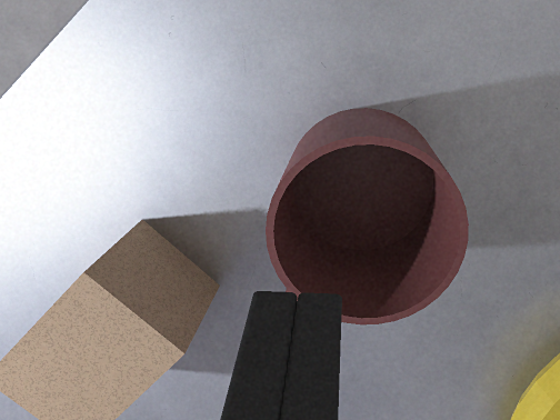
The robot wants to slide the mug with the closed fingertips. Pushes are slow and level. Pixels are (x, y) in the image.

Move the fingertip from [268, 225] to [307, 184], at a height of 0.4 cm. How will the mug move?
It slides, and turns clockwise by about 15° (seen from above).
